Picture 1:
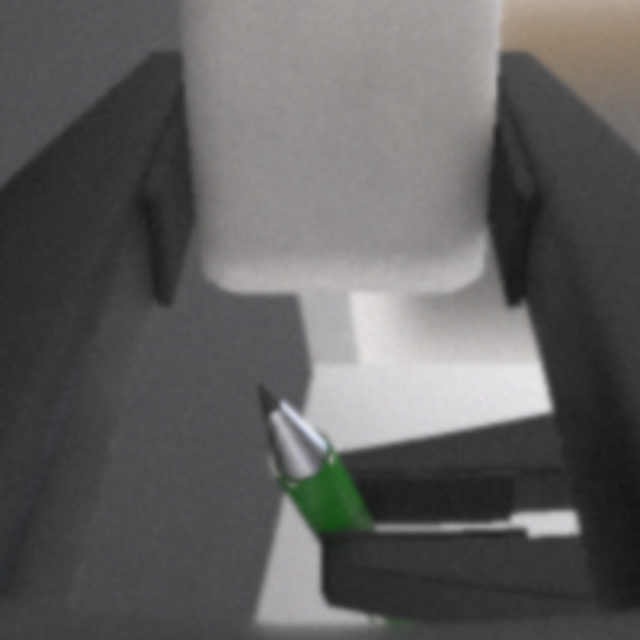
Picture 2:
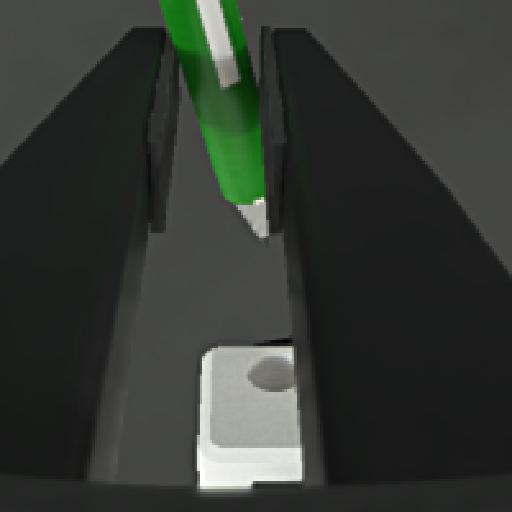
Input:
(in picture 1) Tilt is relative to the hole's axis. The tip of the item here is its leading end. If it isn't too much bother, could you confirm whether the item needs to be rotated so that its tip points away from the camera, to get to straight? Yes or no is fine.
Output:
Yes

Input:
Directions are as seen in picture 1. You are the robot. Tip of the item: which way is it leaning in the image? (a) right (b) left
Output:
b

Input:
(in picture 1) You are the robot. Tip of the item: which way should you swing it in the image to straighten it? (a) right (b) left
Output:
a

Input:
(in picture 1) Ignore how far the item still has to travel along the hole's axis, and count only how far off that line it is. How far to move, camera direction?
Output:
2.9 mm toward the camera.

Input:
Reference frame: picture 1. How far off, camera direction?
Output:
2.9 mm too far from the camera.

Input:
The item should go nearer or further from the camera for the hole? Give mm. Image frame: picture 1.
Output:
Nearer, 2.9 mm.

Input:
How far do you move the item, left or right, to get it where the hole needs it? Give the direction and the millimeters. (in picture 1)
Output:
4.7 mm right

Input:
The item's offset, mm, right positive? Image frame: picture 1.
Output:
-4.7 mm
